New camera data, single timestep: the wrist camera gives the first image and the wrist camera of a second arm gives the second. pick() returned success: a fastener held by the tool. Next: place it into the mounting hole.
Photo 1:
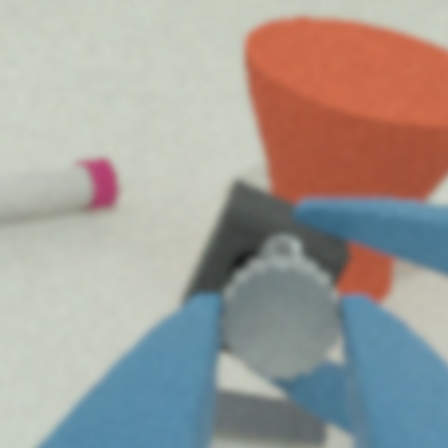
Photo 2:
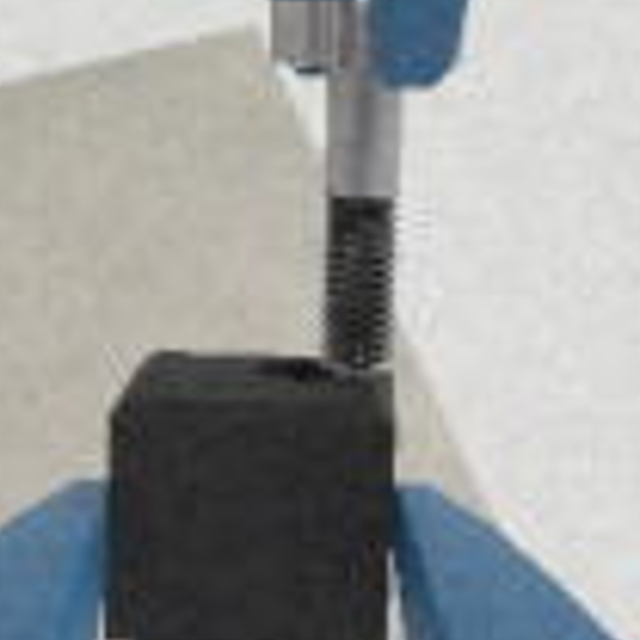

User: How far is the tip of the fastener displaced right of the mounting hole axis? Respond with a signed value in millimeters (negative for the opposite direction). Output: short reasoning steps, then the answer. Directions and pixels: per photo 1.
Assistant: Tip at (282, 254), mounting hole at (252, 273)
Gap along the axis ≈ 1.4 mm
Pushed straight in, it lands at (282, 252)
Its miss has a component of 29.7 px right
Scale that way ≈ 5.26 px/mm
Offset = 29.7 / 5.26 = 5.6 mm
Answer: 5.6
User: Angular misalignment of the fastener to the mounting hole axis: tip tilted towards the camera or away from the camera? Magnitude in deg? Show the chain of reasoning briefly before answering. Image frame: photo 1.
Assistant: Tip at (282, 254)
30 mm back along its center line: (281, 308)
If it were straight, that would be at (283, 308)
The difference has a component of 0.2 px away from the camera
At about 5.79 px/mm, that's 0.2 / 5.79 = 0.0 mm
Its tail end leans asin(0.0 / 30) = 0° that way
Answer: 0°
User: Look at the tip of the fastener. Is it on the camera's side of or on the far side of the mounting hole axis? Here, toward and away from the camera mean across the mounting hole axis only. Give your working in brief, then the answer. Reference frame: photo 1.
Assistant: Photo 1: tip at (282, 254), mounting hole at (252, 273)
Photo 2: tip at (356, 366), mounting hole at (297, 370)
Let g be the gap along the axis, d the offset away from photo 1's camera, and s the offset to the right in photo 1
s ≈ 5.6 mm
In photo 1 it looks -4.0 mm out along the axis: 0.31 g + 0.95 d - 0.04 s = -4.0
In photo 2 it looks 0.5 mm out along the axis: 0.98 g - 0.07 d - 0.2 s = 0.5
Solving: g = 1.3 mm, d = -4.4 mm
Answer: camera's side
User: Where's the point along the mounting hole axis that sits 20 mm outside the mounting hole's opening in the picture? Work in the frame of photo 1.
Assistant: (249, 309)
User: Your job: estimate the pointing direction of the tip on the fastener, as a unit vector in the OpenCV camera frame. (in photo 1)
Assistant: [-0.04, -0.29, 0.96]
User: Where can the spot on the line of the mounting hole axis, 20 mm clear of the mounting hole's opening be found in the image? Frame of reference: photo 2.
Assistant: (302, 180)
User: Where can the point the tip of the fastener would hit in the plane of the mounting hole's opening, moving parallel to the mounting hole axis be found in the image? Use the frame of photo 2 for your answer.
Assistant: (356, 379)
